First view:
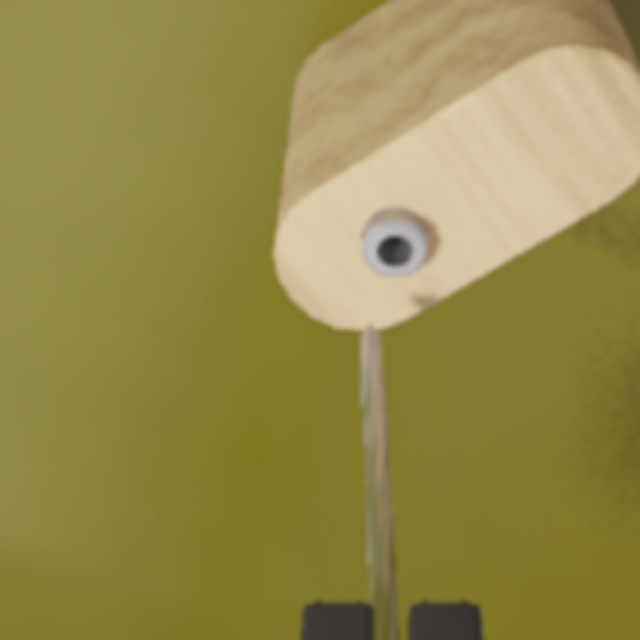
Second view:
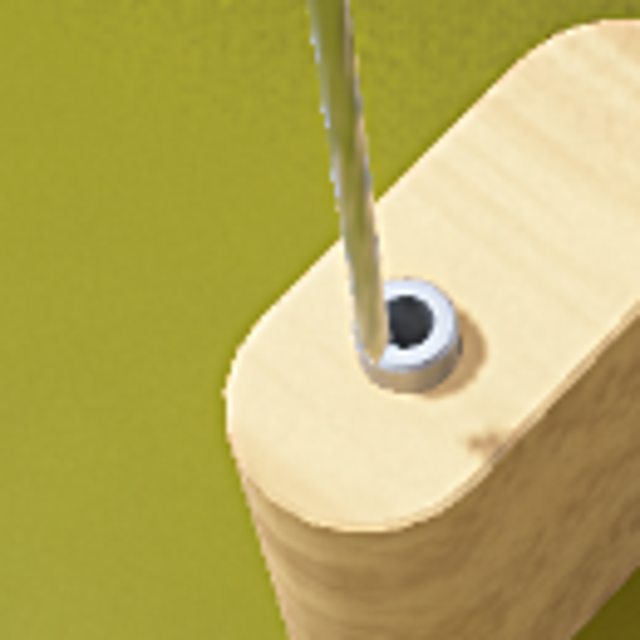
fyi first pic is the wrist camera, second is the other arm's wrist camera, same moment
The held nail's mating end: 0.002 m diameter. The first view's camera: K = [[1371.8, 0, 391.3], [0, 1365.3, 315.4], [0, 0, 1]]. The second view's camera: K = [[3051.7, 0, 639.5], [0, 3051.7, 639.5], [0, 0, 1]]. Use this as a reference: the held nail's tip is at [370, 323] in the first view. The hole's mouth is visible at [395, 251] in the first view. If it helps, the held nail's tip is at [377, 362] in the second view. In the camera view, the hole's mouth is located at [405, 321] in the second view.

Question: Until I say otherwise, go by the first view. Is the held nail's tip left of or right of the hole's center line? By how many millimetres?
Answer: Left, 2.7 mm
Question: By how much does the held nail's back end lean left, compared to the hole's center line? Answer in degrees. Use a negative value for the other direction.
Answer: -1
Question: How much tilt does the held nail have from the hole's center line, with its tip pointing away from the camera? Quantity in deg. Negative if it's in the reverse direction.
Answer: +2
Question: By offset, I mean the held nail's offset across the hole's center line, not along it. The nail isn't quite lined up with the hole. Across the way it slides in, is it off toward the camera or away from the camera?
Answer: away
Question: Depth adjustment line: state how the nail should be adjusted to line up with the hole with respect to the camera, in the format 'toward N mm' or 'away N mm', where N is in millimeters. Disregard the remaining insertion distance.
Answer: toward 5.2 mm
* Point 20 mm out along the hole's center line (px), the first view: [398, 356]
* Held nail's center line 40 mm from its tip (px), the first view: [383, 581]
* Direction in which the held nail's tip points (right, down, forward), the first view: [-0.04, -0.49, 0.87]
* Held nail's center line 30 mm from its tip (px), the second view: [340, 92]
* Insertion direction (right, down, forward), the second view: [0.00, 0.35, 0.94]
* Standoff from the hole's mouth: 5.8 mm
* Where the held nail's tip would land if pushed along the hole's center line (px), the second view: [384, 402]
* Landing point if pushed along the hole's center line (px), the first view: [370, 294]
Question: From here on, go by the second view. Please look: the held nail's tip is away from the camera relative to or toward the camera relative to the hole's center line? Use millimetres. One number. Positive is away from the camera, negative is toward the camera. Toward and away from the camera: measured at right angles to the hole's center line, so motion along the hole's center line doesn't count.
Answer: -5.4
